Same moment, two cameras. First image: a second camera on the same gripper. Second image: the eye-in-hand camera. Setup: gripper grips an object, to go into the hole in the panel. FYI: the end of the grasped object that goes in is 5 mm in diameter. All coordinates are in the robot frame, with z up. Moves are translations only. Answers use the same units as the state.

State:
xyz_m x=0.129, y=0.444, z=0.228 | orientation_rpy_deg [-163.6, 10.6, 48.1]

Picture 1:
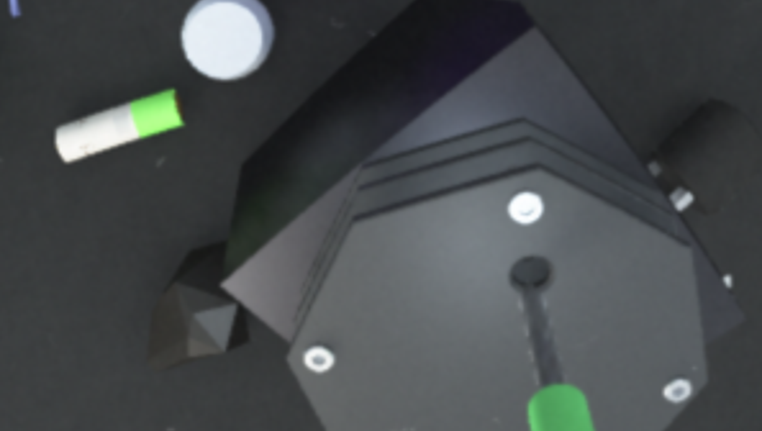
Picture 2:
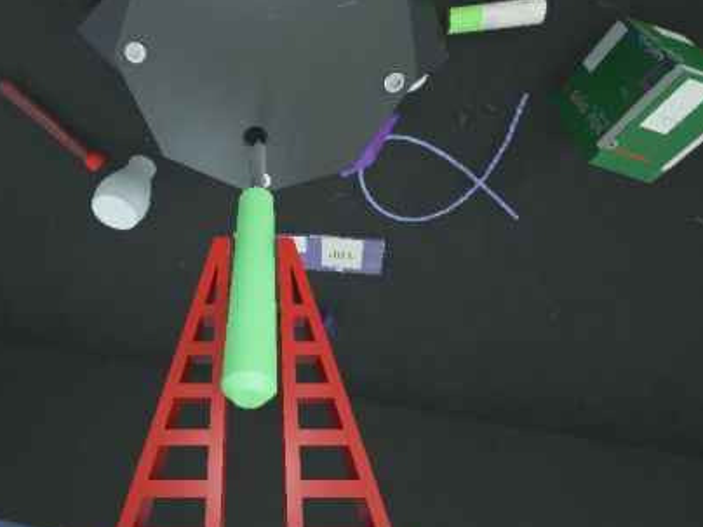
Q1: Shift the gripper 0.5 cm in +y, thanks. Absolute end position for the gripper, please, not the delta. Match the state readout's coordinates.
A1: x=0.129, y=0.449, z=0.228
